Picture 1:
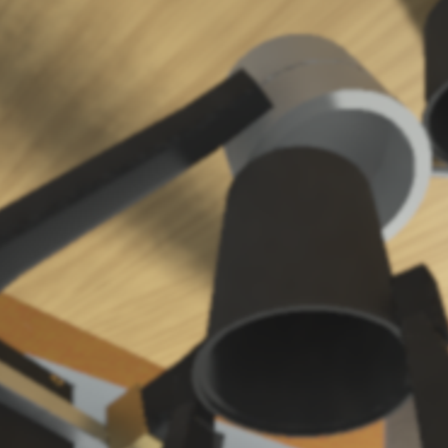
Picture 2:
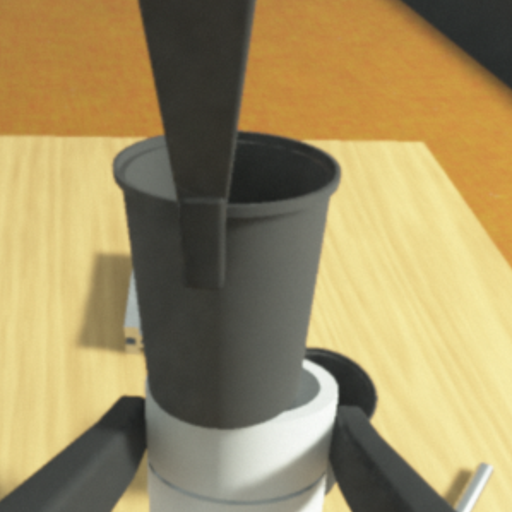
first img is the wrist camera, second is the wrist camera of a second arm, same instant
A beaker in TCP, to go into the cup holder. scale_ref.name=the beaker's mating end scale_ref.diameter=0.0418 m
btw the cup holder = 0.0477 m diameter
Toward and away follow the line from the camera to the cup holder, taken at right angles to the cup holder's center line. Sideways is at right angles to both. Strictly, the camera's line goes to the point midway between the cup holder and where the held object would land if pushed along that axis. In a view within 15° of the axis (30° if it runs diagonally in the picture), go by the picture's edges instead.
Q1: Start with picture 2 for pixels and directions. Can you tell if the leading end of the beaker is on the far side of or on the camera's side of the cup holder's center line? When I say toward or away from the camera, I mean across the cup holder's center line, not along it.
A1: Camera's side
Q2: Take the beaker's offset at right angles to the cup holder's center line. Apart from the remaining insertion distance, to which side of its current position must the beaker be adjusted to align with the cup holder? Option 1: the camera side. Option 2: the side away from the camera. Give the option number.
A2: 2
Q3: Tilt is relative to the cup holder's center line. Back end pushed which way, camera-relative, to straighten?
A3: Away from the camera.
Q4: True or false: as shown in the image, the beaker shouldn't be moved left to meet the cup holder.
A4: True
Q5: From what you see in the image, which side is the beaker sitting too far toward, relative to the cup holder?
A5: The left
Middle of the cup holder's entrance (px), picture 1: (338, 185)
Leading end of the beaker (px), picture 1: (299, 208)
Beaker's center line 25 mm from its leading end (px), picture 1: (302, 271)
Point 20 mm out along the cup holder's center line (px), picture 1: (361, 222)
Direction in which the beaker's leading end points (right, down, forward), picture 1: [-0.02, -0.67, 0.74]
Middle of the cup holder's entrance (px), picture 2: (241, 380)
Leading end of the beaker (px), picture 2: (224, 379)
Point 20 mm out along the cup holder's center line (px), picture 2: (244, 315)
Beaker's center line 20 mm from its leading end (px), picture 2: (225, 316)
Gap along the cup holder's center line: 5.3 mm
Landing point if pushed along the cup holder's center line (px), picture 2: (223, 396)
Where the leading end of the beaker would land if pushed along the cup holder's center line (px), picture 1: (294, 198)
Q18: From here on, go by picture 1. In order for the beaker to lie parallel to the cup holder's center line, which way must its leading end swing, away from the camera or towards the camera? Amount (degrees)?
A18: 1° away
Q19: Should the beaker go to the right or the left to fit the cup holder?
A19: It should go to the right.
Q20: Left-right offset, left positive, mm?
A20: 13.0 mm
